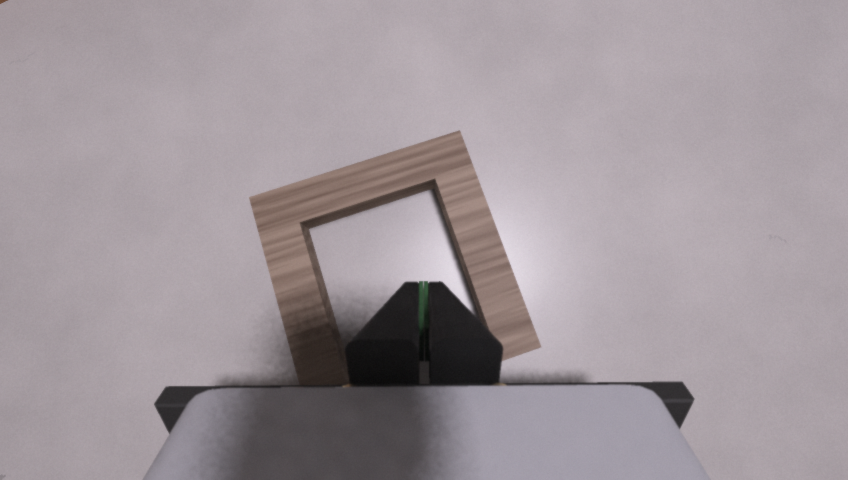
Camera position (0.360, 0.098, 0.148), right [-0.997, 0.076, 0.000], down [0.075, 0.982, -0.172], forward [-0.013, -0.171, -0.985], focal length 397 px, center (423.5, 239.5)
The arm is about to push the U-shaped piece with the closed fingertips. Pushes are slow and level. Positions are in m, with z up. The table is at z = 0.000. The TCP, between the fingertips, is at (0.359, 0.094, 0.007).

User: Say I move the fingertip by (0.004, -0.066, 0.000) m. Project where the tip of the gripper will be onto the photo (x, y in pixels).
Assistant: (399, 122)

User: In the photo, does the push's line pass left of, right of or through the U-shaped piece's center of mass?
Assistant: Right of it

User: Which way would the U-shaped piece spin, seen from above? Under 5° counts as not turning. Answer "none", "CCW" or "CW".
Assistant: CCW

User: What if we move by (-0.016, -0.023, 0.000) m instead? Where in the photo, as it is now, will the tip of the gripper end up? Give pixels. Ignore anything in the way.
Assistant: (463, 229)

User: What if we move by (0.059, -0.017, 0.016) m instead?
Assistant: (232, 253)
